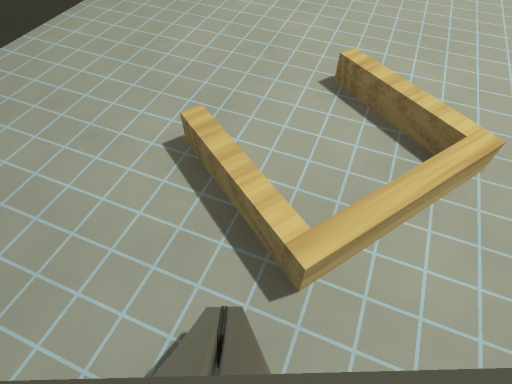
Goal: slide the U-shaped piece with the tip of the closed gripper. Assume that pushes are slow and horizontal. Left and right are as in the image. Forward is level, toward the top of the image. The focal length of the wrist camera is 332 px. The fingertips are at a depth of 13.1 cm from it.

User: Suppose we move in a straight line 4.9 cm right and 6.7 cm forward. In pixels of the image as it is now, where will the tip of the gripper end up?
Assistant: [326, 188]

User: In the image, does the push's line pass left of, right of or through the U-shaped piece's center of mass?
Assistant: Through it

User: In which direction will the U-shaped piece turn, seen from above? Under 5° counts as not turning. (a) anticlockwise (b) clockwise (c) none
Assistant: c
